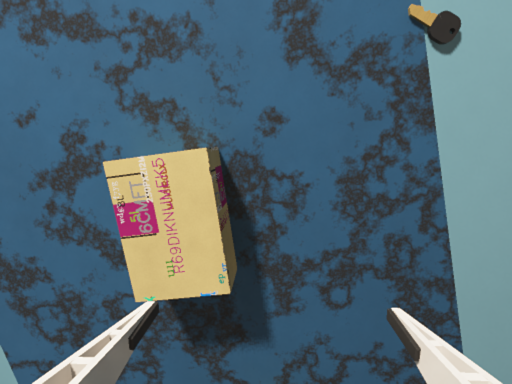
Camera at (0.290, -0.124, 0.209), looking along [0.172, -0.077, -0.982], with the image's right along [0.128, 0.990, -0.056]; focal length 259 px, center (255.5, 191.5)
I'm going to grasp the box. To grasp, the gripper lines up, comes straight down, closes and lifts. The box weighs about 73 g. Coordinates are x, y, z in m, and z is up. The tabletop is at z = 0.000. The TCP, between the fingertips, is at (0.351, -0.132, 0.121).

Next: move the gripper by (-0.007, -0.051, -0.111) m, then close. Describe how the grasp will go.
A finger hits the box on the way in.
